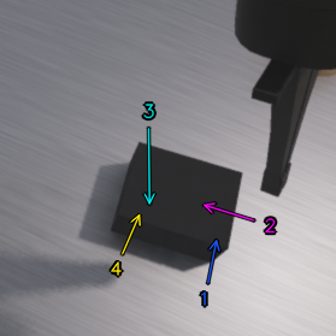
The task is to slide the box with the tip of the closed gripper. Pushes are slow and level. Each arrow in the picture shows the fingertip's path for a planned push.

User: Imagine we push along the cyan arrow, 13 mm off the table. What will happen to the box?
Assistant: It slides, and turns counterclockwise by about 35° (seen from above).

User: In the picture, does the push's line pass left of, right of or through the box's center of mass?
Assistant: Left of it

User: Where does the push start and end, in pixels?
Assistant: From [148, 128] to [149, 203]
